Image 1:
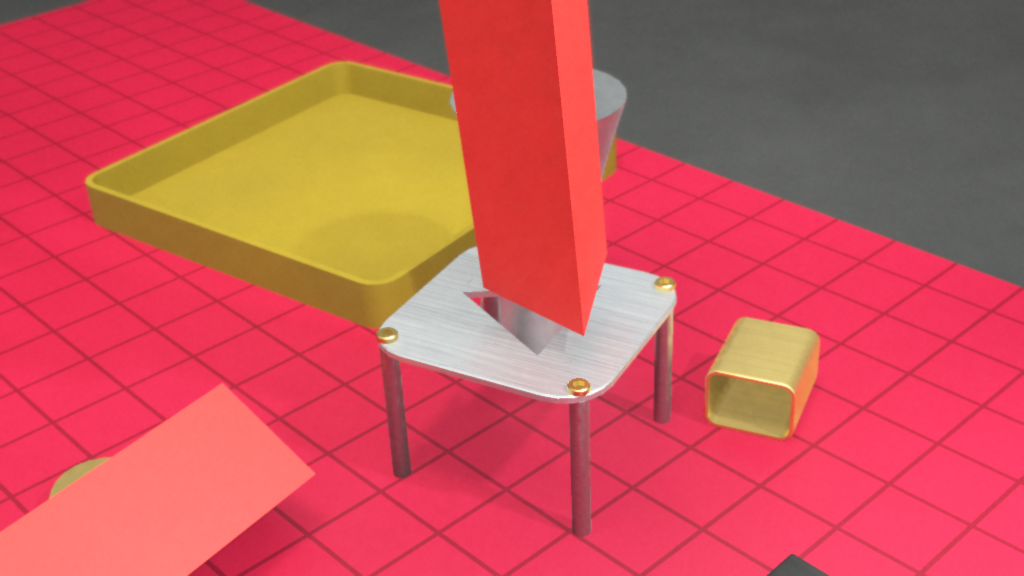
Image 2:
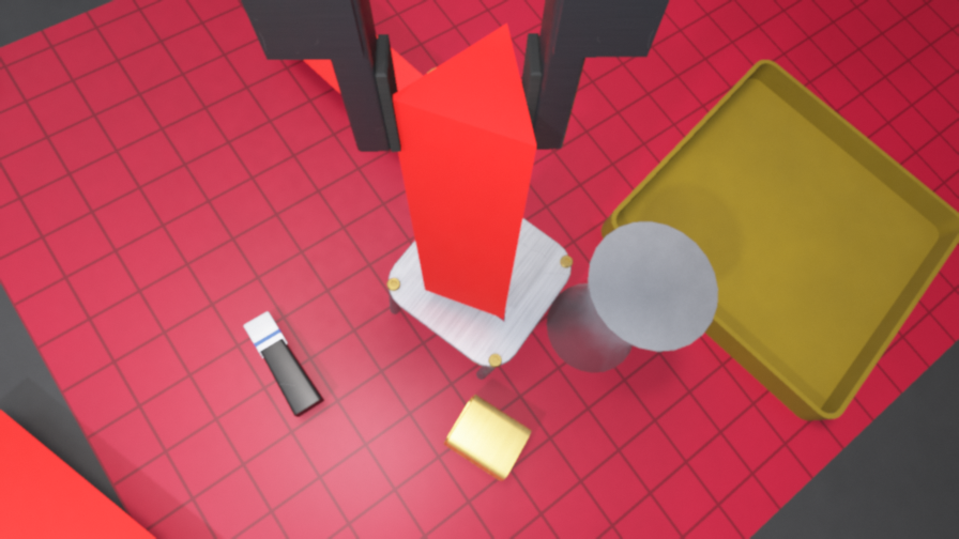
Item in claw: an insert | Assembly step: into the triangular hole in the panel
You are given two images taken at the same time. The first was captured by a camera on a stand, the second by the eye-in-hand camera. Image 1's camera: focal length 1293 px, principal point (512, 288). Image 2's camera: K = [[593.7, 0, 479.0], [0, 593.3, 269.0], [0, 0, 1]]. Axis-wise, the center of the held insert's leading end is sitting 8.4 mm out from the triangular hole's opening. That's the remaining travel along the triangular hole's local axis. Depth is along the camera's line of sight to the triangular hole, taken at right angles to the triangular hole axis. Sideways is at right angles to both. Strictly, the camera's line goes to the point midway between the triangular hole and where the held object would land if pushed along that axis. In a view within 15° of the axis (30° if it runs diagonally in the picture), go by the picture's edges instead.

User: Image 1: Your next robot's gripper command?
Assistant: Swing the insert's tail end 4° right and 7° to the far side, pivoting on its lower end. Turn it 15° clockwise, as seen from its tail end. Move the insert 6 mm left and 5 mm to the far side. Then guide it straight in.
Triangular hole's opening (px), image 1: (533, 309)
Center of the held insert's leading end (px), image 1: (557, 291)
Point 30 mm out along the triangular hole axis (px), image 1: (529, 209)
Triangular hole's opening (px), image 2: (483, 276)
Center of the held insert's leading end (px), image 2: (472, 283)
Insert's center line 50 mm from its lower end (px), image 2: (473, 230)
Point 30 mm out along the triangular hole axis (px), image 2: (493, 253)
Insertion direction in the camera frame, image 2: [-0.12, 0.30, 0.95]
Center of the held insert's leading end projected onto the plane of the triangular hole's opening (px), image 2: (470, 288)
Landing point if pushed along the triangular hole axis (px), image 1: (558, 318)
